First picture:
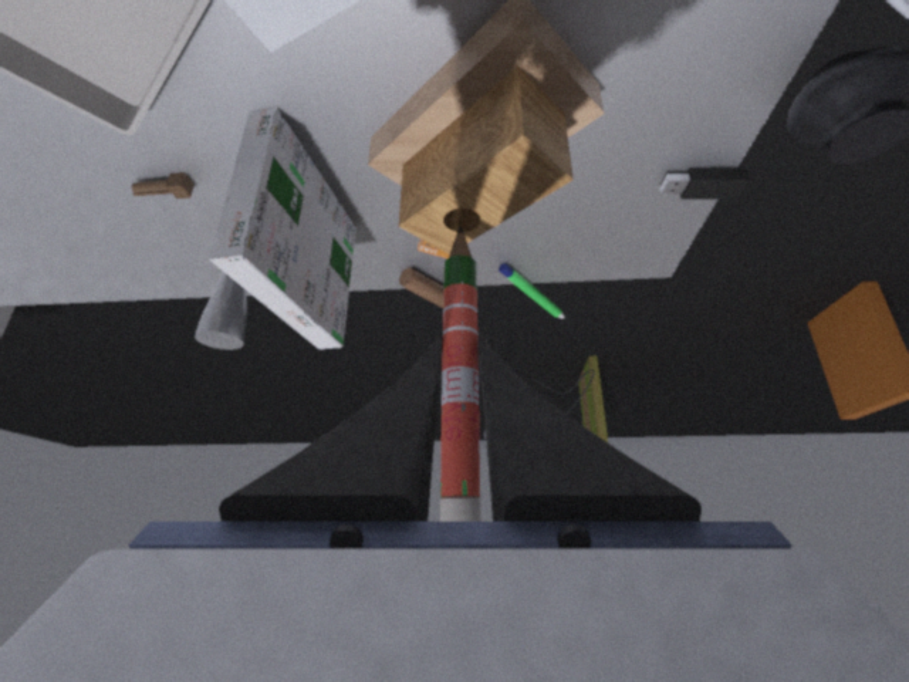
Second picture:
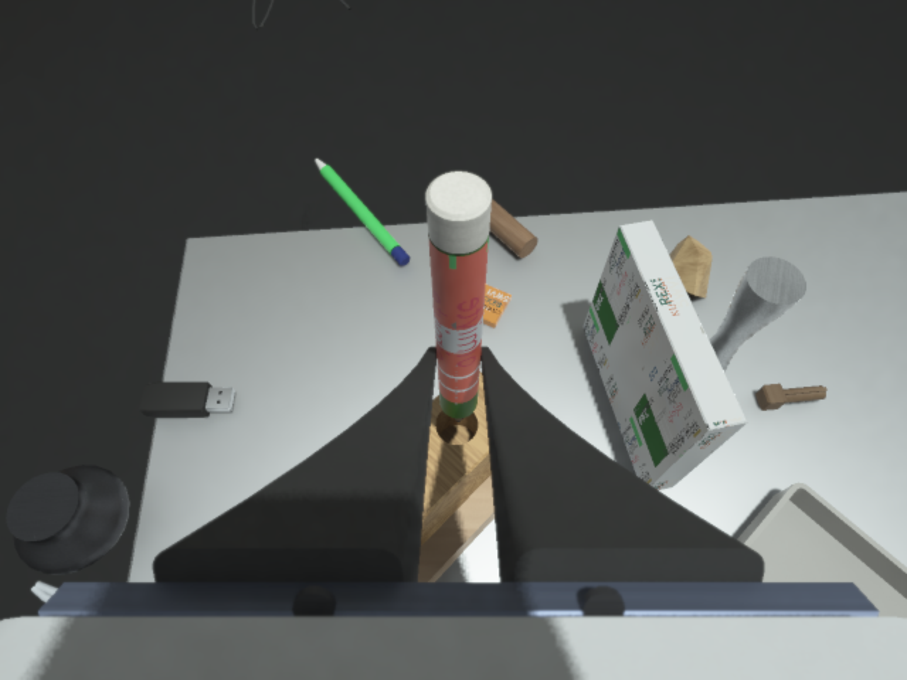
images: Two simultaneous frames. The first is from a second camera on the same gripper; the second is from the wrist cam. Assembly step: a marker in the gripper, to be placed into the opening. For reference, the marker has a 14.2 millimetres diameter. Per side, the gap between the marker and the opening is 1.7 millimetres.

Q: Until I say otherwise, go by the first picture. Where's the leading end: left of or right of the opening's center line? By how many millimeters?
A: Left, 0.8 mm
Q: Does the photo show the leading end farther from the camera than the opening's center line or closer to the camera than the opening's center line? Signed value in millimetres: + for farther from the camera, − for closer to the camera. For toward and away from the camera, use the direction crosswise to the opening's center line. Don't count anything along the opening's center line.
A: 0.3
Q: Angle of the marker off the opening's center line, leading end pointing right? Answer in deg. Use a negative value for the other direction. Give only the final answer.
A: 0
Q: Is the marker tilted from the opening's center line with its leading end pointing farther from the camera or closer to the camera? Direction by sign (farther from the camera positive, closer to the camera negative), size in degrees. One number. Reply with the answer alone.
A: 0
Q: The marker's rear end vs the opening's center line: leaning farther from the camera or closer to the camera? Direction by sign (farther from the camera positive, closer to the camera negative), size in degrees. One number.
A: 0
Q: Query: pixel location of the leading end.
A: (460, 227)
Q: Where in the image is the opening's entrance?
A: (462, 220)
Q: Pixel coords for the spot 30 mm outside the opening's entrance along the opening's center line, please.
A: (462, 276)
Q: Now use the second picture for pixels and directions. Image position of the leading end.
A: (458, 420)
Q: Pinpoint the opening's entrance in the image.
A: (456, 424)
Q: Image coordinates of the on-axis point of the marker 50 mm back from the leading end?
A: (458, 364)
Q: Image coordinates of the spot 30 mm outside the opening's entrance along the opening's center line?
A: (456, 394)
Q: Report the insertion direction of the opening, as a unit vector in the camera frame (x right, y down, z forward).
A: [0.00, 0.48, 0.88]
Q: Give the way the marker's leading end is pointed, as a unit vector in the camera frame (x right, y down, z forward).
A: [0.00, 0.49, 0.87]
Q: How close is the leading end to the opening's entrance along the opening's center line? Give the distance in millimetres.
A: 3.4 mm
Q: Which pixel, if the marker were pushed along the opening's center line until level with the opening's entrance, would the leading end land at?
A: (458, 423)
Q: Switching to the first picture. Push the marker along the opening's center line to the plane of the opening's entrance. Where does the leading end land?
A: (460, 221)
